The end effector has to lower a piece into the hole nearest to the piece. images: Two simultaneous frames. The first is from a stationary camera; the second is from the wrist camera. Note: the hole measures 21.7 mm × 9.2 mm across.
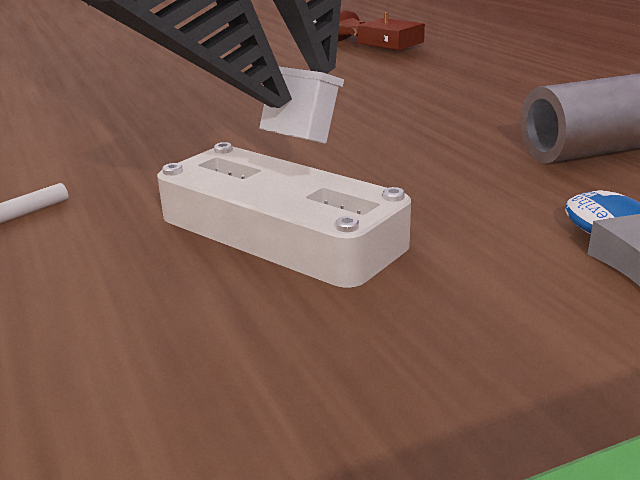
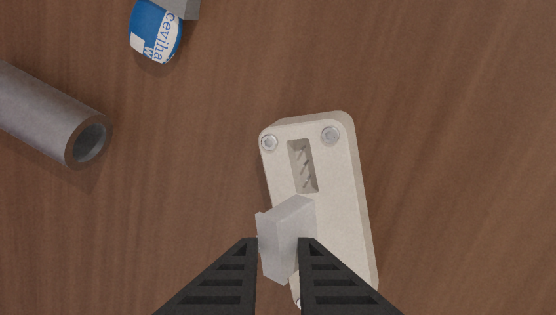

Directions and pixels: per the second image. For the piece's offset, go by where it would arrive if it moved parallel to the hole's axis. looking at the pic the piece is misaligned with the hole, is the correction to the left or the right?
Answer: to the left

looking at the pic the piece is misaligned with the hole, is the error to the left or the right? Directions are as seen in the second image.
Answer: to the right

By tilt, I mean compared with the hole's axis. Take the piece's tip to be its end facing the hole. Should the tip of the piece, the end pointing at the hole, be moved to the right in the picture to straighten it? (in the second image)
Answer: No

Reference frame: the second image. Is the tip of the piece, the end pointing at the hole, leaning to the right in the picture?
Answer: Yes

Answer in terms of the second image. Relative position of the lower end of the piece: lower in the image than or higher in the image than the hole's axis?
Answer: lower

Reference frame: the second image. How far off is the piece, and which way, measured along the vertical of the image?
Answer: 13.2 mm toward the bottom

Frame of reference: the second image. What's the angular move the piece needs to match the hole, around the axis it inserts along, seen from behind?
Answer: 8 degrees counterclockwise

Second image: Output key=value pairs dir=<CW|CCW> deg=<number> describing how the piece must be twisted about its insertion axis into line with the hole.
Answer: dir=CCW deg=8

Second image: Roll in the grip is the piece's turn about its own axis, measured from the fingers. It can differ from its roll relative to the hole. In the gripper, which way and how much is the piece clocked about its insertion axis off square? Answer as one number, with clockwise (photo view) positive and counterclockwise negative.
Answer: -8°

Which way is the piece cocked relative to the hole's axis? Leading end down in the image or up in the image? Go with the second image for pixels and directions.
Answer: up

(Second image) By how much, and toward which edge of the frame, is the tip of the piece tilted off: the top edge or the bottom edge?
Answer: 6° toward the top edge

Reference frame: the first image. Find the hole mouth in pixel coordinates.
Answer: (342, 200)

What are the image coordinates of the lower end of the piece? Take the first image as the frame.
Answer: (292, 136)

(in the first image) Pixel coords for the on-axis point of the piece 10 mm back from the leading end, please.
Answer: (299, 101)

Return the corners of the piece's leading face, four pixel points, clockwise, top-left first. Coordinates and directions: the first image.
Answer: (257, 128), (278, 132), (327, 144), (306, 139)

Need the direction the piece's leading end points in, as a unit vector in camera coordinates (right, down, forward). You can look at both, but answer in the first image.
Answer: [-0.22, 0.97, 0.14]

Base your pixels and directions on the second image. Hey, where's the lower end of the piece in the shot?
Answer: (307, 223)

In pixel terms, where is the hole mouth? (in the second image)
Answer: (302, 166)

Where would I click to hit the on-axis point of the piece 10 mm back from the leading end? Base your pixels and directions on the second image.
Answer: (287, 237)

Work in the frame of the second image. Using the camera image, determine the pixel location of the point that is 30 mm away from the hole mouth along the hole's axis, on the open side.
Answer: (275, 198)

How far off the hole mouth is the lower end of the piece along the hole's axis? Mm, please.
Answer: 18.7 mm

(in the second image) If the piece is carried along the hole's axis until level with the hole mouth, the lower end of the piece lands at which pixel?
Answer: (320, 201)

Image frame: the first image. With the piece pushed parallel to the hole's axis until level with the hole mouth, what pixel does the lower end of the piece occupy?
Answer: (294, 194)
